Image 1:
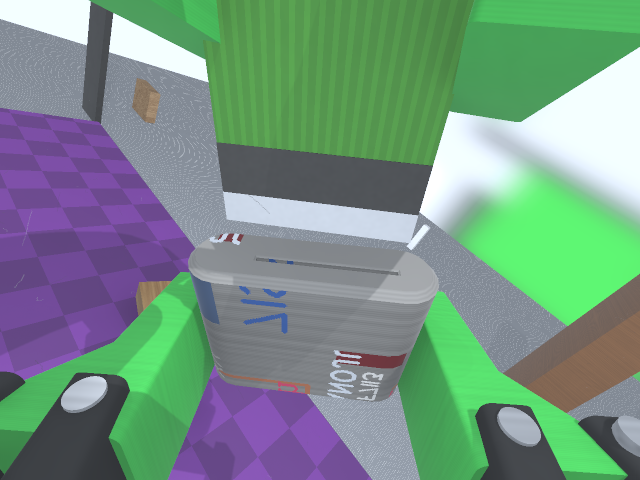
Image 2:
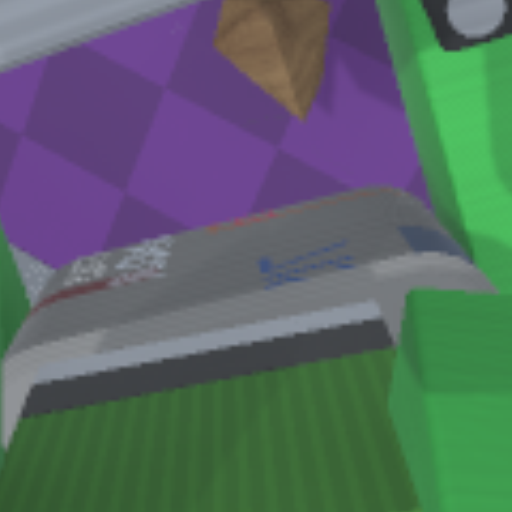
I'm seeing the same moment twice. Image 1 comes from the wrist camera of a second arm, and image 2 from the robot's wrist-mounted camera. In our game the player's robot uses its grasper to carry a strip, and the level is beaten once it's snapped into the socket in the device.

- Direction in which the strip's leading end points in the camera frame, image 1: [-0.06, 0.81, 0.59]
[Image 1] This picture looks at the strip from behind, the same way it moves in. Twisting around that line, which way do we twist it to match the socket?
Counterclockwise.
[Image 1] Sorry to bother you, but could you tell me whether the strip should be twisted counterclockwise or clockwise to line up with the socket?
Counterclockwise
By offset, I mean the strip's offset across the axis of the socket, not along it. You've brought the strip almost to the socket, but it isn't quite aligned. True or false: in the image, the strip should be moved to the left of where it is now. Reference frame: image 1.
False
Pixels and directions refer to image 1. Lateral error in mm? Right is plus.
-2 mm
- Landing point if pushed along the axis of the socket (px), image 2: (209, 294)
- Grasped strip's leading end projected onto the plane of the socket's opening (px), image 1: (312, 292)
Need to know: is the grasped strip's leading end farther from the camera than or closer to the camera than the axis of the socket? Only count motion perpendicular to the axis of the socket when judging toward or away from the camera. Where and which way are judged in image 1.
Closer
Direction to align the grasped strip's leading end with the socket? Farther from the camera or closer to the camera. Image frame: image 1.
Farther
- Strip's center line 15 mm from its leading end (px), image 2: (205, 415)
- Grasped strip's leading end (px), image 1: (316, 230)
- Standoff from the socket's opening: 12 mm
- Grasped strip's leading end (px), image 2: (207, 335)
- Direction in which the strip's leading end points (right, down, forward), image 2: [0.01, -0.14, 0.99]
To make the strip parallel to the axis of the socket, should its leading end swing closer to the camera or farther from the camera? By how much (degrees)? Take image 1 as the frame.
1.5 degrees farther
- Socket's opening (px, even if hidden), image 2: (208, 378)
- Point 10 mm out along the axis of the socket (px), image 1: (331, 214)
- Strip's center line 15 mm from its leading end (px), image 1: (325, 103)
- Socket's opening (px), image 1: (326, 265)
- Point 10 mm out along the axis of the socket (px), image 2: (206, 422)
